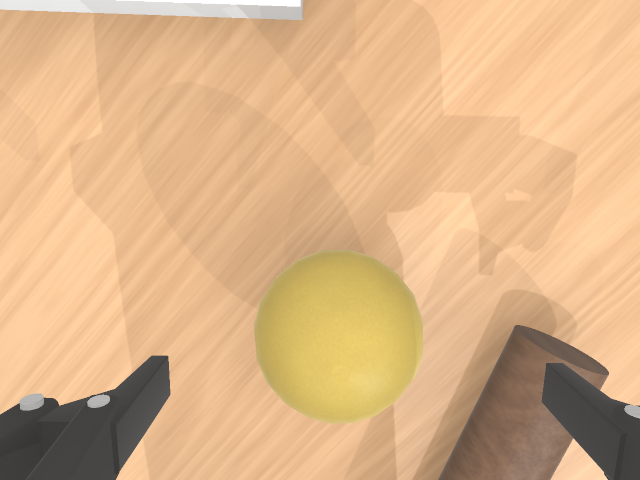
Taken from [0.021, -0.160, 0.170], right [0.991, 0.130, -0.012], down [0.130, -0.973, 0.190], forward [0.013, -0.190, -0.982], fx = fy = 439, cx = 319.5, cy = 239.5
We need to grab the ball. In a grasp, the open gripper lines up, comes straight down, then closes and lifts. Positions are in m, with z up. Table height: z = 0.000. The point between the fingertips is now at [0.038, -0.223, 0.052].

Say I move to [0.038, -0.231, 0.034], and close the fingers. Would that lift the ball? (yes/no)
yes

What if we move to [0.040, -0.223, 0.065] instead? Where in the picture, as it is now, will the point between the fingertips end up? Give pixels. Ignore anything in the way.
[367, 404]
